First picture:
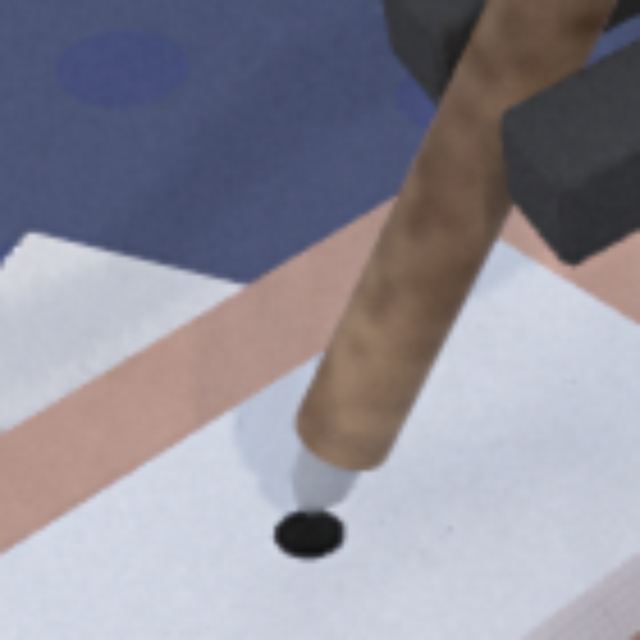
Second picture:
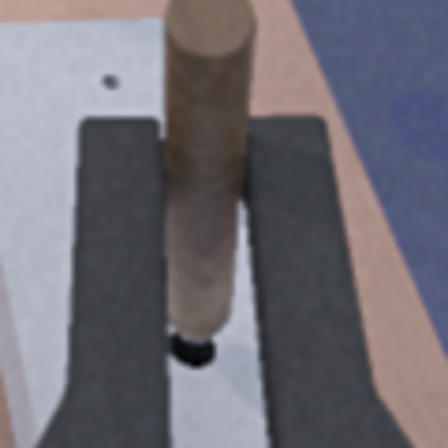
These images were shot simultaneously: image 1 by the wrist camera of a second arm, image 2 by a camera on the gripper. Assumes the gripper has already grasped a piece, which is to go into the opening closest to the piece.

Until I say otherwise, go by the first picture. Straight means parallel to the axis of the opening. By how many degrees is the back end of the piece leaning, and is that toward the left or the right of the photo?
22°, toward the right.
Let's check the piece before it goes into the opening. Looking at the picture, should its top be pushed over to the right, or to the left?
Left
